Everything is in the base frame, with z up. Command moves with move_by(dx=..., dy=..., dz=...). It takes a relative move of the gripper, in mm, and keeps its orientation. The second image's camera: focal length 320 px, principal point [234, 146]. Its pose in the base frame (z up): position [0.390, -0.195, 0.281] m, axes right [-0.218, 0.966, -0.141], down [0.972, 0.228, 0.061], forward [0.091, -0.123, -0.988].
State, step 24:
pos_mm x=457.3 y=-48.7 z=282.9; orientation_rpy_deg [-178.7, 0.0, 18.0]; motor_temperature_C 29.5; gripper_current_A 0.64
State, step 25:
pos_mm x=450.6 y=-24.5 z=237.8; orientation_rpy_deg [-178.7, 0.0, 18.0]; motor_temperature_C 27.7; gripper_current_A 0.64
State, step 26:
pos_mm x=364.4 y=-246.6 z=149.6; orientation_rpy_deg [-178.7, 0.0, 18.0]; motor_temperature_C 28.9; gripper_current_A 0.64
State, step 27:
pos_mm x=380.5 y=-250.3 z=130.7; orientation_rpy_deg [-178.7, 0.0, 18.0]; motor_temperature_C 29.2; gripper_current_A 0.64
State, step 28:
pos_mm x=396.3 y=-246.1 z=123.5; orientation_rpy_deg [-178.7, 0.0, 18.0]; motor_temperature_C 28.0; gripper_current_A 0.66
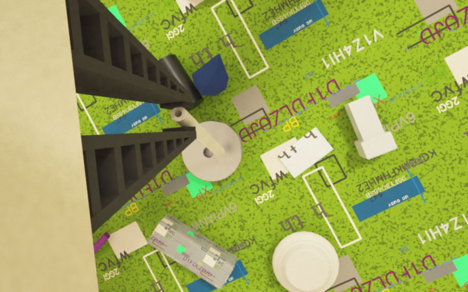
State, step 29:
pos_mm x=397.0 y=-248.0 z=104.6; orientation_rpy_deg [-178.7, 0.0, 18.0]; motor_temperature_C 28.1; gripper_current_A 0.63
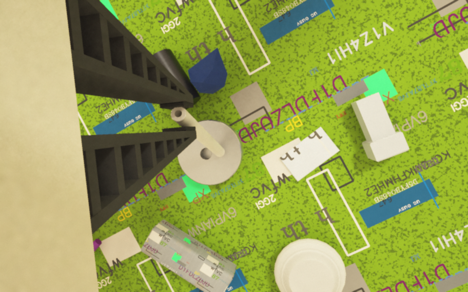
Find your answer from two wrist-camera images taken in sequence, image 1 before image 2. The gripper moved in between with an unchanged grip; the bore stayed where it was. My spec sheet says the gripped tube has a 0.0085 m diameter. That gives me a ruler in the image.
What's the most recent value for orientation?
[-178.7, 0.0, 18.0]
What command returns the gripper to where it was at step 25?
move_by(dx=53.6, dy=223.5, dz=133.2)
